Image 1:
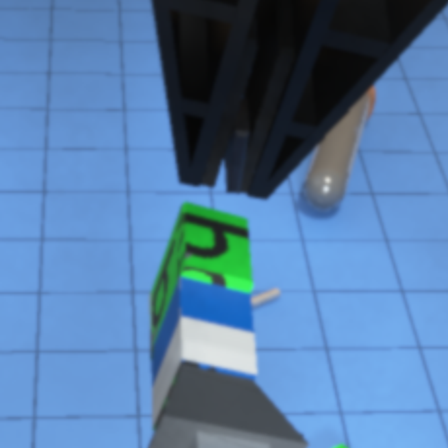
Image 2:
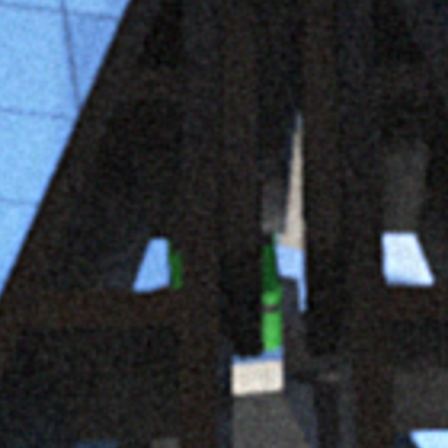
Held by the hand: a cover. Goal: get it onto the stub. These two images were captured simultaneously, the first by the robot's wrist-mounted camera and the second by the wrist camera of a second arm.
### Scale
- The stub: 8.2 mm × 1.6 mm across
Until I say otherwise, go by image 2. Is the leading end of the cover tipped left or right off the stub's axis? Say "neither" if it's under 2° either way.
neither

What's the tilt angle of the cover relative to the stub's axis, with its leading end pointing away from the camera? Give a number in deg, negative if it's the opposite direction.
0

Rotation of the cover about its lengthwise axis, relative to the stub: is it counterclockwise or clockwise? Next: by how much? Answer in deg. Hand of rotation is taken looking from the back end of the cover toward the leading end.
clockwise, 12°

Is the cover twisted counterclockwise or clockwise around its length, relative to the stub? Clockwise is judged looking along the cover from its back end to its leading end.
clockwise

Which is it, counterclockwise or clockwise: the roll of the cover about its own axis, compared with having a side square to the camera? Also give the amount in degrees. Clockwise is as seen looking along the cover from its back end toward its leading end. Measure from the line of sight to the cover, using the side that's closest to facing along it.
clockwise, 1°

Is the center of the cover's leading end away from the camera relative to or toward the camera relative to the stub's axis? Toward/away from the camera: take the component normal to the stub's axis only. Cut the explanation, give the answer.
away
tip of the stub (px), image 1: x=237, y=165
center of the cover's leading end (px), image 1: x=196, y=258
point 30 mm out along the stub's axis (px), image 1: x=251, y=360
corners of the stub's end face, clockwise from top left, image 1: x=238, y=136, x=245, y=136, x=236, y=193, x=229, y=192
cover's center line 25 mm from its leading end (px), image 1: x=204, y=431
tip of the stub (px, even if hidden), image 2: x=279, y=178
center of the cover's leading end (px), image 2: x=217, y=204
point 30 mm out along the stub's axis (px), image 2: x=278, y=367
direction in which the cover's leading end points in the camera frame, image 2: [0.02, -0.52, -0.85]
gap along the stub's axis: 11.3 mm
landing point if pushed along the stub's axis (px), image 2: x=212, y=119
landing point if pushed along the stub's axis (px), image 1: x=193, y=191
